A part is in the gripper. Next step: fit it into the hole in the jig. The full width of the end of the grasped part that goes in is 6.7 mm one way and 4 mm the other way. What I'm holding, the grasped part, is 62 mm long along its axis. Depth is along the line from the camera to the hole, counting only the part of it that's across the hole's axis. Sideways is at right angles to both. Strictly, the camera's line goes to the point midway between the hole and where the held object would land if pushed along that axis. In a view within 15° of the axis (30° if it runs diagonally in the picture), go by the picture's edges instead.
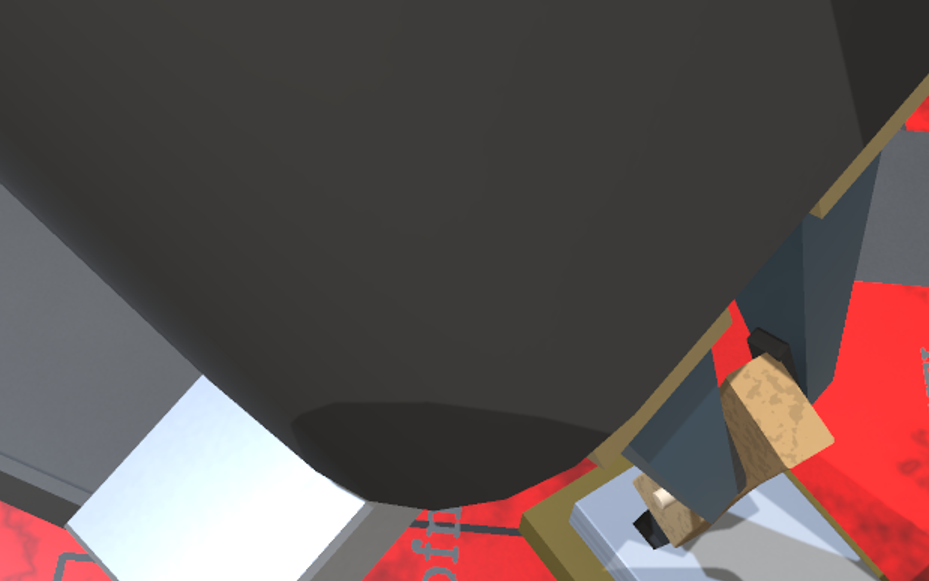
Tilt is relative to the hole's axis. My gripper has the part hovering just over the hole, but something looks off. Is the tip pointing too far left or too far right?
Too far left.
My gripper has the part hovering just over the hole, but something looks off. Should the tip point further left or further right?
Further right.
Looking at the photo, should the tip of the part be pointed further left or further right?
It should be pointed further right.
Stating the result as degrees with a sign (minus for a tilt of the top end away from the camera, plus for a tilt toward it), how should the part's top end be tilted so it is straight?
-13.2°
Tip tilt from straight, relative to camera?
13.2° away from the camera.
